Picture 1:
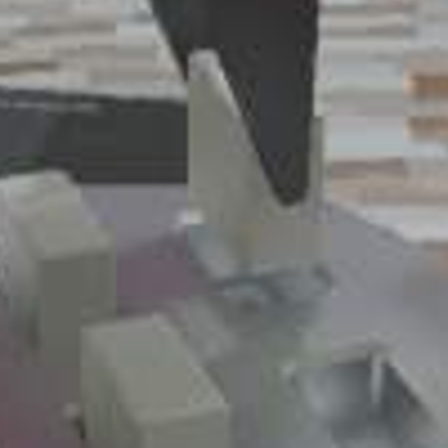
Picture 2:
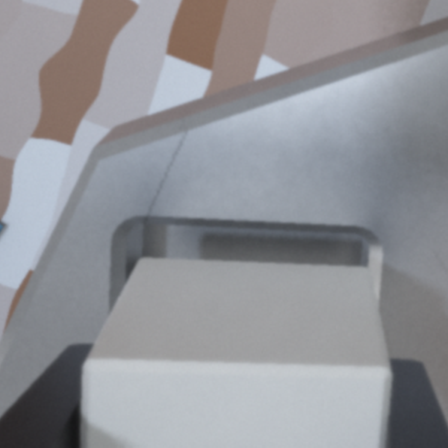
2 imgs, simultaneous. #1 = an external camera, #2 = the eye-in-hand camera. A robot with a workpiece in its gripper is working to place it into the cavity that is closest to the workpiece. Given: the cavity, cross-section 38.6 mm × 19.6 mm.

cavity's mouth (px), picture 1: [252, 252]
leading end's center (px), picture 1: [252, 233]
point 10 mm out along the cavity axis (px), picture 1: [253, 210]
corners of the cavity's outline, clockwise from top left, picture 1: [177, 219], [262, 204], [333, 288], [242, 305]
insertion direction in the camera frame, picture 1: [0.04, 0.88, 0.47]
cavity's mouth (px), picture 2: [246, 291]
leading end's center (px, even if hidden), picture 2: [253, 310]
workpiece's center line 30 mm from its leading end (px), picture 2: [239, 411]
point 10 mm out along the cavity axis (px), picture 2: [242, 317]
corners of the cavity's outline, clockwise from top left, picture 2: [124, 226], [371, 238], [362, 352], [120, 344]
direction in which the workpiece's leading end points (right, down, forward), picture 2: [-0.11, -0.16, 0.98]
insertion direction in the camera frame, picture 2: [-0.11, -0.17, 0.98]
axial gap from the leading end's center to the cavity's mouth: 5.5 mm
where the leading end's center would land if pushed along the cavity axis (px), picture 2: [255, 296]
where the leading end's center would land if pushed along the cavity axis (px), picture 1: [252, 256]

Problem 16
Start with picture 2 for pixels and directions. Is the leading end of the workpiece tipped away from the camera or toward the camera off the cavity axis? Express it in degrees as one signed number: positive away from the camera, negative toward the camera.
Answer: 0

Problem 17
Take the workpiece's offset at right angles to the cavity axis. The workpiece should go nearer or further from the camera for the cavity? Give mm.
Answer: Nearer, 0.6 mm.

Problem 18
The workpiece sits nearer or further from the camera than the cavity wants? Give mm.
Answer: Further, 0.6 mm.

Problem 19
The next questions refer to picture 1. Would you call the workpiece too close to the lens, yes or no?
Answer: Yes
